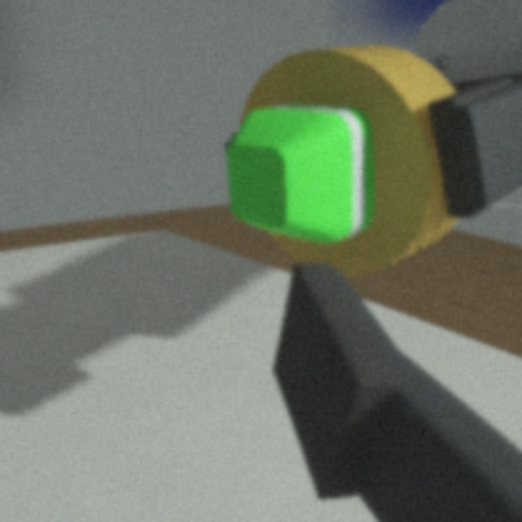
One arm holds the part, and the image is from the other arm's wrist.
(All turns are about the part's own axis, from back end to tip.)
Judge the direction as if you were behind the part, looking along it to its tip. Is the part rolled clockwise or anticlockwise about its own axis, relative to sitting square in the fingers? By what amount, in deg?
Anticlockwise, 11°
